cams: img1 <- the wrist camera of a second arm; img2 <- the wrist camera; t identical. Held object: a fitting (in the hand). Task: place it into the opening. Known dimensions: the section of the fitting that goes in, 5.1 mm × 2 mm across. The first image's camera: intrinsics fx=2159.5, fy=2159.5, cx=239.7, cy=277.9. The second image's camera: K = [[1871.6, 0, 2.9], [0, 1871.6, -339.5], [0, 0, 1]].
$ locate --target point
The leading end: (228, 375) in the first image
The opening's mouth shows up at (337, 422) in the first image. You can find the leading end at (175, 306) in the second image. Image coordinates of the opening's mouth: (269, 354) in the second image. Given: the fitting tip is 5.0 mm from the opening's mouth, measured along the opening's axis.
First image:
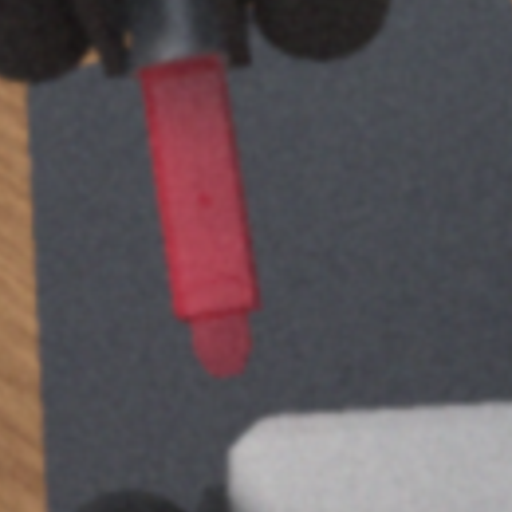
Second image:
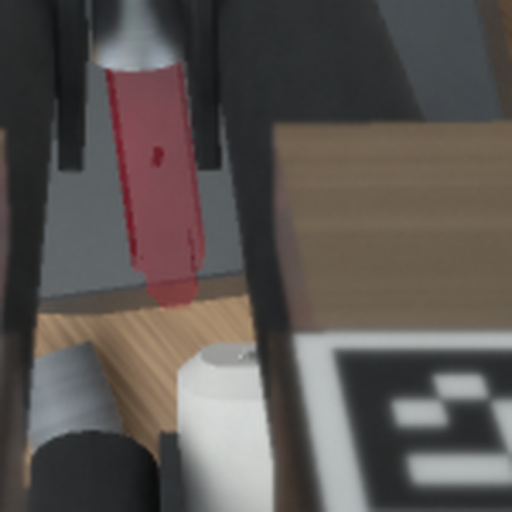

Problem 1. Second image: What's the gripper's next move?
Swing the fitting's rear end 5.2° right and 11.9° to the far side, pivoting on its leading end. Turn it 6.3° counterclockwise, as seen from its rear end. Shift the fitting 9.3 mm right. Then slide it straight in.
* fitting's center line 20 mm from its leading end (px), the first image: (195, 156)
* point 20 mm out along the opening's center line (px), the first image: (326, 210)
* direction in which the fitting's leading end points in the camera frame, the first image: [0.15, 0.97, -0.17]
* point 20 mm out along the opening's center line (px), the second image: (265, 159)
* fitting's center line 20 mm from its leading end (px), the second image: (152, 128)
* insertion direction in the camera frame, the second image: [0.03, 1.00, 0.06]
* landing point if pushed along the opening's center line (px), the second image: (176, 353)
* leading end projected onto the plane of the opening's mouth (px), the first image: (230, 429)
